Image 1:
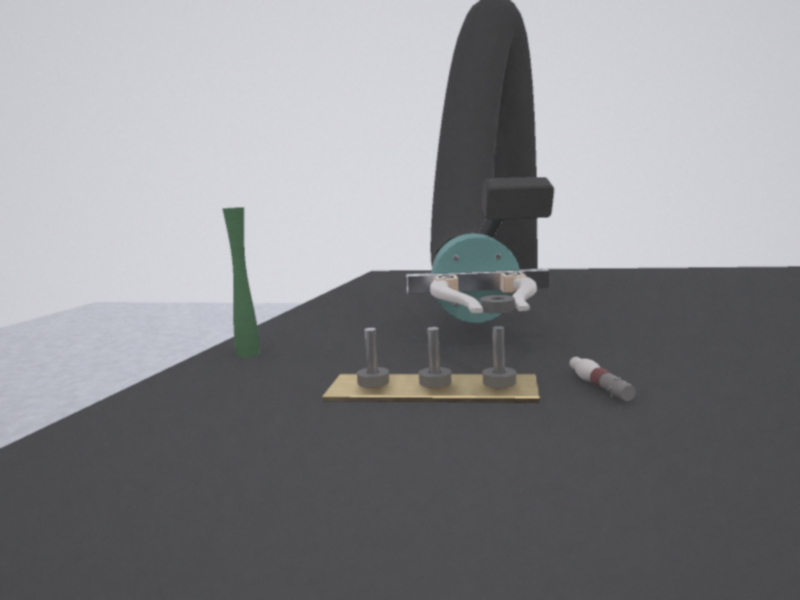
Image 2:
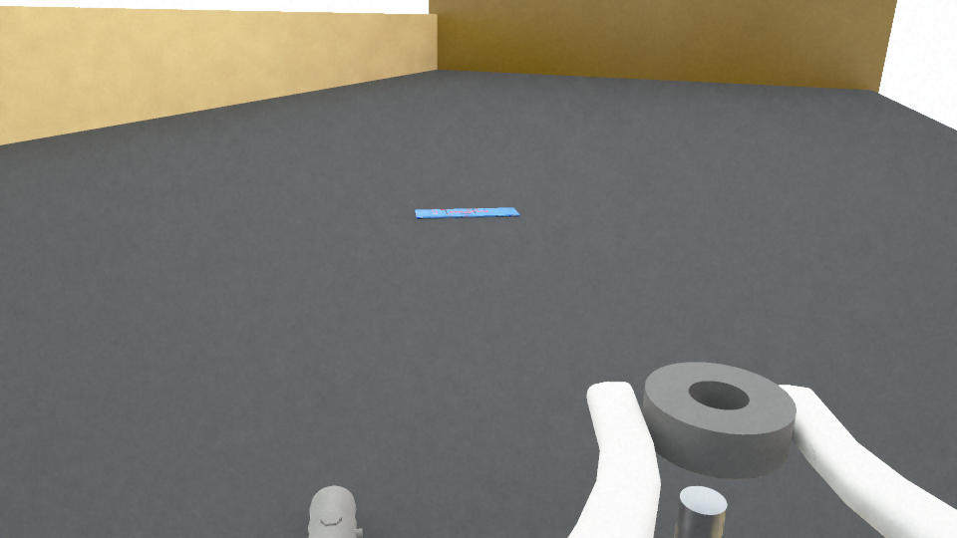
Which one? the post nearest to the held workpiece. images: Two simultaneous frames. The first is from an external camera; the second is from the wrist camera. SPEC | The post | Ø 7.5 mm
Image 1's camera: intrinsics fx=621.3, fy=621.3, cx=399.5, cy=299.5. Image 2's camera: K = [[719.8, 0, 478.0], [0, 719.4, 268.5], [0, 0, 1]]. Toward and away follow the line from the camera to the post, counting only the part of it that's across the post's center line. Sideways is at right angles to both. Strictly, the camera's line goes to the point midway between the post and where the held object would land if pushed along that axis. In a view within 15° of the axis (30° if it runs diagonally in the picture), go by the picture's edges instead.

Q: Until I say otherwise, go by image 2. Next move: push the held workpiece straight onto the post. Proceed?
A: Yes. It's lined up and straight, so slide it straight on.
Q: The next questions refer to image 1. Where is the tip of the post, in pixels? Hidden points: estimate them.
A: [498, 327]
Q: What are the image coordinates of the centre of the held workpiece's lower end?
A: [497, 310]
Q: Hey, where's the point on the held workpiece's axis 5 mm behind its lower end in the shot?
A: [497, 302]
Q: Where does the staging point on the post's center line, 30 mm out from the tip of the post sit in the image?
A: [497, 282]
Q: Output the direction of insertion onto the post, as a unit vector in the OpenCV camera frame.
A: [0.05, 0.98, 0.19]
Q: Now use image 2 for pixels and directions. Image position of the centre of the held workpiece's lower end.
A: [712, 437]
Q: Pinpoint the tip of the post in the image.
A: [703, 500]
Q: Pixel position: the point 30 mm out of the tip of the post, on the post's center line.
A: [728, 334]
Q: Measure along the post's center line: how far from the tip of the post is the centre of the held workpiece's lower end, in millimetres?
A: 12.0 mm
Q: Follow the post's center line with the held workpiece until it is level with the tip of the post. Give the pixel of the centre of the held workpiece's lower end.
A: [702, 500]
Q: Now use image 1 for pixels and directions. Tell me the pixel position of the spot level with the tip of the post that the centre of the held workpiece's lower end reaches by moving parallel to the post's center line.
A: [498, 327]
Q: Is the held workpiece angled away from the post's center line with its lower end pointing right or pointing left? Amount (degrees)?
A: 0.0°
